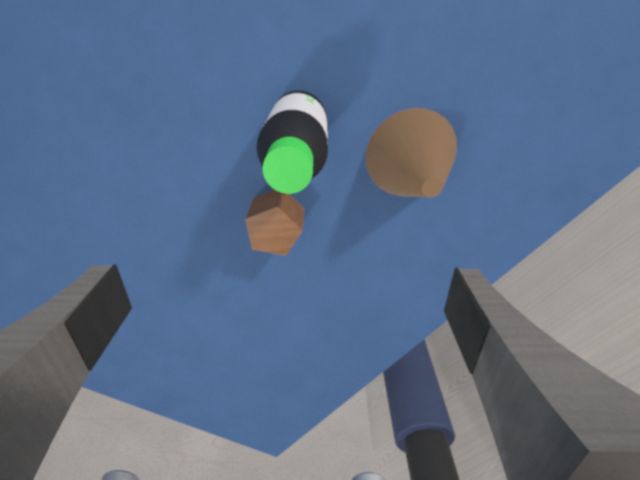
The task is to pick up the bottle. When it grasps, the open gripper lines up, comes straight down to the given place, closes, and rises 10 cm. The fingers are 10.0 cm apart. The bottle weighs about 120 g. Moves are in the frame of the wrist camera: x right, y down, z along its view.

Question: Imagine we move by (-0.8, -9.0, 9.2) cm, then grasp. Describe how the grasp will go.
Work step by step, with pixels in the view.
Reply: Open fingertips: (199, 106) and (375, 108)
Their height above the table: 10.0 cm
Way in: clear.
Between the pads: nothing. They close 0.7 cm to the side of it.
Answer: The fingers miss it, and close on air.

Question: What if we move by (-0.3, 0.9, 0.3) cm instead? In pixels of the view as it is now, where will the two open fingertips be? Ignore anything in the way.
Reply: (118, 314) and (434, 317)

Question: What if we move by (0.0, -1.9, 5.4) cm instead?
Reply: (189, 229) and (406, 231)
